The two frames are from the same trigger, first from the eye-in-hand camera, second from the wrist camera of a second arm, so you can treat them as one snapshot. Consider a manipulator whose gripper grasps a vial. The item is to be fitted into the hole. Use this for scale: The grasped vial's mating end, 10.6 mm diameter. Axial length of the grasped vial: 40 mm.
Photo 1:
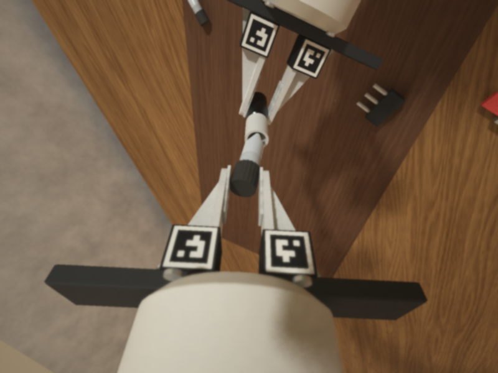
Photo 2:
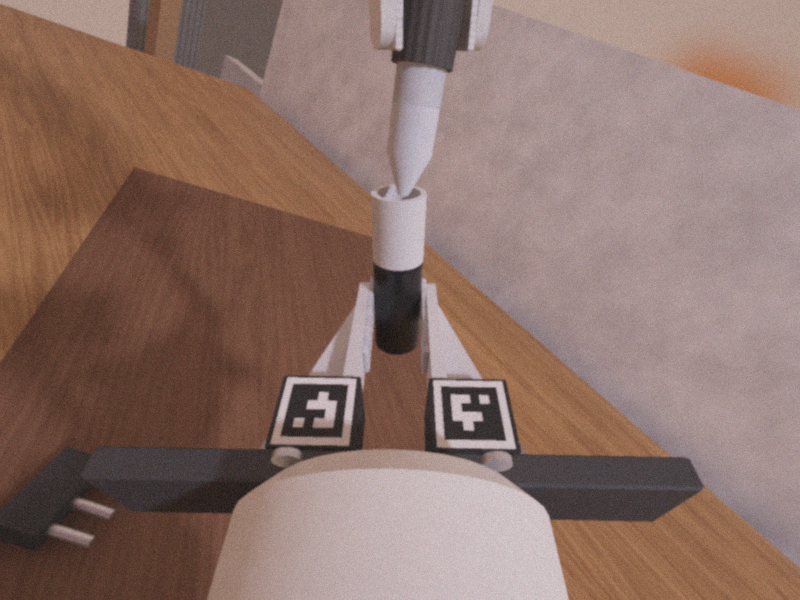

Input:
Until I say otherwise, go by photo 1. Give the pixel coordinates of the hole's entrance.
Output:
[256, 140]
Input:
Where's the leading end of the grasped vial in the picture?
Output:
[257, 135]
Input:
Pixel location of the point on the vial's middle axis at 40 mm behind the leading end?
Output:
[242, 188]
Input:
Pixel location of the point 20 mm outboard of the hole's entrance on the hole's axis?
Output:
[256, 162]
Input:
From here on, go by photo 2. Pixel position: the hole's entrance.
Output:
[398, 192]
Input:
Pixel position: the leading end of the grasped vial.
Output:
[402, 194]
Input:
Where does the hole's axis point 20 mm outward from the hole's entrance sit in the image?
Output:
[400, 103]
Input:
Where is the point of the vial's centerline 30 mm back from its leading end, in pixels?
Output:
[424, 50]
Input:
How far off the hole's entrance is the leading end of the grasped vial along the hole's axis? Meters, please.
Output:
0.0007 m
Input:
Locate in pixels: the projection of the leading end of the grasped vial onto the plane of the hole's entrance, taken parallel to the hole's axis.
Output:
[402, 197]
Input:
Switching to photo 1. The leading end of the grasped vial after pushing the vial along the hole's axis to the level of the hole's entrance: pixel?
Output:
[257, 134]
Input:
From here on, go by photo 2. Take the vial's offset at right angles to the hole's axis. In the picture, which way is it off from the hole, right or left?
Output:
right
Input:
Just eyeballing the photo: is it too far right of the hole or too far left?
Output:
It's too far right.
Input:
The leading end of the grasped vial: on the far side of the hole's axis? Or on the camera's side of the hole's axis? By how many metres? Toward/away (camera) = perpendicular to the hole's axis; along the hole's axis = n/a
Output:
camera's side, 0.0038 m
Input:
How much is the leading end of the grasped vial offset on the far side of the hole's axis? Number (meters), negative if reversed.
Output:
-0.0038
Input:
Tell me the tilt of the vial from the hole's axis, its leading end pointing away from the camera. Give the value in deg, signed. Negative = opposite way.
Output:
-8
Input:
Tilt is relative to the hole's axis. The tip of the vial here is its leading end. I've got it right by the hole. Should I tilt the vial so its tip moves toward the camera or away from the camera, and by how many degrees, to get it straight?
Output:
Tip away from the camera, 8°
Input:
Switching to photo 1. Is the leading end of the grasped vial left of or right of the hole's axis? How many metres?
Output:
right, 0.0005 m
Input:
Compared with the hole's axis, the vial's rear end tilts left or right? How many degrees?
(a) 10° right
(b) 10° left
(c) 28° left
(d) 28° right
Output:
b
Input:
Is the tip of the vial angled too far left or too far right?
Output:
Too far right
